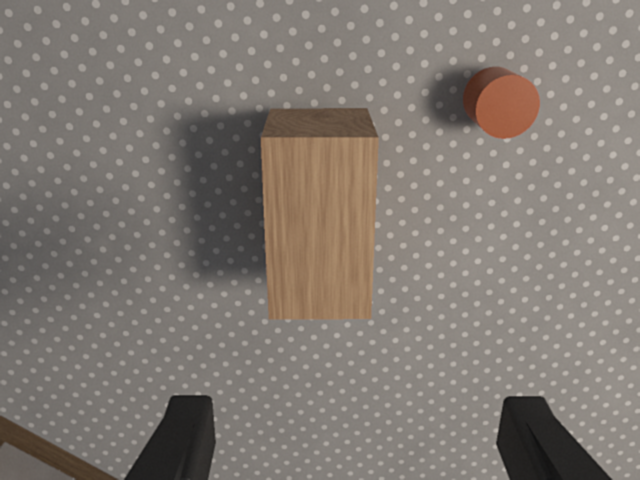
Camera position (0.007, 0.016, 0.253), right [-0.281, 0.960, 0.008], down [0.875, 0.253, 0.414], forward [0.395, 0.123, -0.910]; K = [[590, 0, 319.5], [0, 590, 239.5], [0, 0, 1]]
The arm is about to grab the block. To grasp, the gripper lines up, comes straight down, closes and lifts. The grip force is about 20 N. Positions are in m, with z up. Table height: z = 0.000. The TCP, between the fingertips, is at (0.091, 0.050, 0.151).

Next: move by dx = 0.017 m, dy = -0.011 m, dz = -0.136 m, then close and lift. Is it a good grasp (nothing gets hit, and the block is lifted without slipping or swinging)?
Yes.

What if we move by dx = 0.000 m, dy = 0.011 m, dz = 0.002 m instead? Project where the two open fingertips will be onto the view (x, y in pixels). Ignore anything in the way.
(261, 435) and (545, 436)

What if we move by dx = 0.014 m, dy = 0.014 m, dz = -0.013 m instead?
(263, 438) and (511, 438)

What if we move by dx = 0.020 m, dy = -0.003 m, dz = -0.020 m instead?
(198, 420) and (436, 420)
